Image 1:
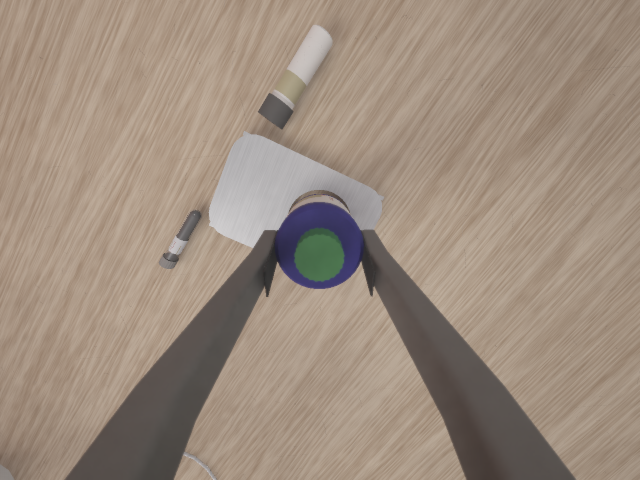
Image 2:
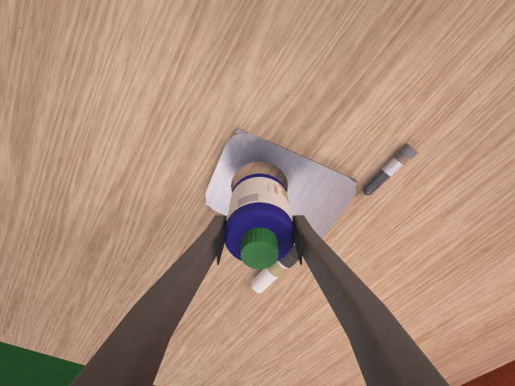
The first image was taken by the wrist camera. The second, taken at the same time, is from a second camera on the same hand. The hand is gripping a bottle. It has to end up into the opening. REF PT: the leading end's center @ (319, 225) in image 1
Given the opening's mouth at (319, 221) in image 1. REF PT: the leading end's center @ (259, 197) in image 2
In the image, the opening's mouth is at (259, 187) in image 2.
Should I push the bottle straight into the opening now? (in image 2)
Yes. It's lined up and straight, so slide it straight in.
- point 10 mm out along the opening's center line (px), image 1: (319, 224)
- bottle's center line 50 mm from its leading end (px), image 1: (319, 248)
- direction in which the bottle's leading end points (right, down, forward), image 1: [0.00, -0.22, 0.98]
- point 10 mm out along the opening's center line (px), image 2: (259, 193)
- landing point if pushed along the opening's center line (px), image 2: (259, 188)
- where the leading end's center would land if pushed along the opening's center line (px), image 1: (319, 221)
